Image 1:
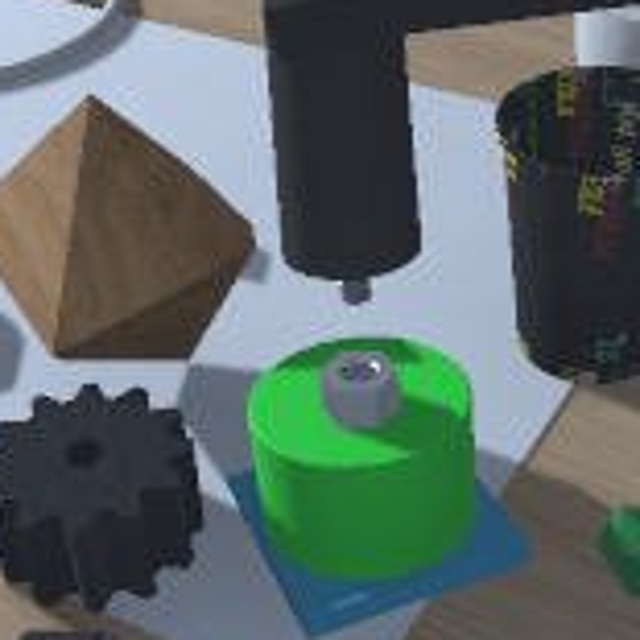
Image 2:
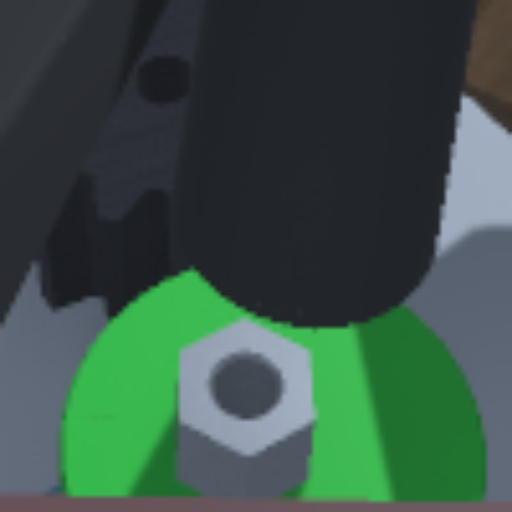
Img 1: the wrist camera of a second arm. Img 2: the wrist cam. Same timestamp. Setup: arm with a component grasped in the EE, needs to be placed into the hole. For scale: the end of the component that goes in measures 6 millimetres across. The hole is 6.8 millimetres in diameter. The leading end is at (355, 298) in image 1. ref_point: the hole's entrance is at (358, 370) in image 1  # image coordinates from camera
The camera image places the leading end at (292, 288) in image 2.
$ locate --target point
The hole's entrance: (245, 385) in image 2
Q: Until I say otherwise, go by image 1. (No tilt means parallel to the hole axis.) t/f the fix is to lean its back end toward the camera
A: true
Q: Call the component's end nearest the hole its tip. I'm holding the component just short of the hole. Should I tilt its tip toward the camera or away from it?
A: Away from the camera.
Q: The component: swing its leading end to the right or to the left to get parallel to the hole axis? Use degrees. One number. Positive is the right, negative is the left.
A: 0.5
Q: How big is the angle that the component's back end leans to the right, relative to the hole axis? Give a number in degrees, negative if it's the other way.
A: 0.5
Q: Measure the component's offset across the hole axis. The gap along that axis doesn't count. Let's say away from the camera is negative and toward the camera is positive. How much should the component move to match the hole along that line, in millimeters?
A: +3.8 mm
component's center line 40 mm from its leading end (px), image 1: (339, 97)
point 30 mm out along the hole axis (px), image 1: (345, 234)
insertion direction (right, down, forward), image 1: [0.07, 0.83, 0.55]
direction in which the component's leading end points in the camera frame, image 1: [0.07, 0.86, 0.50]
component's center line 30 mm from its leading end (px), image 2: (330, 57)
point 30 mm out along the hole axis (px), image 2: (261, 167)
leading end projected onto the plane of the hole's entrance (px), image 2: (284, 386)
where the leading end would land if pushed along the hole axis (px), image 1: (361, 359)
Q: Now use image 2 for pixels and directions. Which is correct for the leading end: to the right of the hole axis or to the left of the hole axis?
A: right
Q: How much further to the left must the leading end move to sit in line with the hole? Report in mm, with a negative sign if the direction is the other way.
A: 3.9
